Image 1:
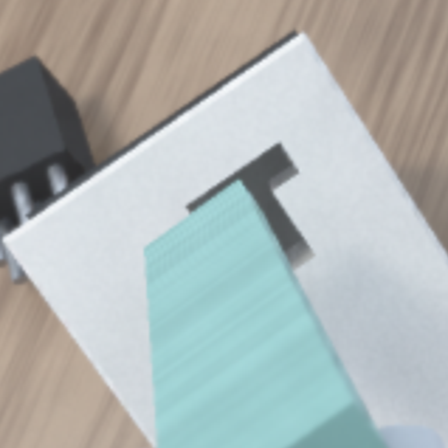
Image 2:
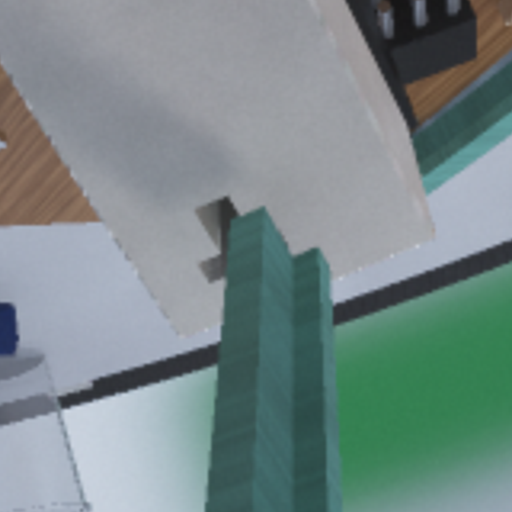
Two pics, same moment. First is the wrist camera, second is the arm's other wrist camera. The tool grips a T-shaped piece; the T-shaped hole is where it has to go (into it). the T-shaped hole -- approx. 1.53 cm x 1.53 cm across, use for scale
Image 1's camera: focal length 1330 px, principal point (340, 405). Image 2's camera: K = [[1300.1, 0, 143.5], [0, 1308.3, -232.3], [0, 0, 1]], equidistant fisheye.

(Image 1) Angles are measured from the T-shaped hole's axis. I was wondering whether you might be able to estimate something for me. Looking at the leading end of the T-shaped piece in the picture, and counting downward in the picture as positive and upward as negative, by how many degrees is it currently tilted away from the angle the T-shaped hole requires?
-6.4°
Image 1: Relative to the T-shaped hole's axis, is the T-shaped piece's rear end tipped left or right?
Right
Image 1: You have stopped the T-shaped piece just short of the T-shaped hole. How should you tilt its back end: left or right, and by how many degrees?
Left, 4.3°
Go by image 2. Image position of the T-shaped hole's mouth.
(230, 235)
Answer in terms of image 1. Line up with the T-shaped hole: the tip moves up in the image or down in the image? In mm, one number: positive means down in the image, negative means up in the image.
-4.2
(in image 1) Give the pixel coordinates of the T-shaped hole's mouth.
(264, 221)
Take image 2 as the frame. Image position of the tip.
(268, 249)
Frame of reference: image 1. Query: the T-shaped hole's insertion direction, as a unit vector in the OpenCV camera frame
[-0.08, -0.21, 0.97]
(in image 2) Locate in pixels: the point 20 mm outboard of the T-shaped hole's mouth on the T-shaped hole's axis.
(233, 312)
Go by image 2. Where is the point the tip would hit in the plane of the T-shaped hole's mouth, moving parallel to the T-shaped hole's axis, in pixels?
(265, 218)
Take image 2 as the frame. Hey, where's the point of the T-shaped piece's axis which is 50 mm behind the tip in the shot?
(261, 444)
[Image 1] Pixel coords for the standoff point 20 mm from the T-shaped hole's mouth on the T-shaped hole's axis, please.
(268, 234)
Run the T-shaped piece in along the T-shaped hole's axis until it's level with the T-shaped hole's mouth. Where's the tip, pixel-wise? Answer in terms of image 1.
(226, 253)
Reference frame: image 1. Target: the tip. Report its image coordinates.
(225, 260)
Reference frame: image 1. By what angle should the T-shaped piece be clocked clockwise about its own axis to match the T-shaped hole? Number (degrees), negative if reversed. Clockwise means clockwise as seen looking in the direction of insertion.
1.2
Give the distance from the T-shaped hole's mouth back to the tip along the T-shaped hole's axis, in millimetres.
8.5 mm
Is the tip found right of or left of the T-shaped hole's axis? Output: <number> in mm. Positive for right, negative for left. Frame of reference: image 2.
5.9
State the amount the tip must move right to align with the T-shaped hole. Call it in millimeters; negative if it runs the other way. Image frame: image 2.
-5.9
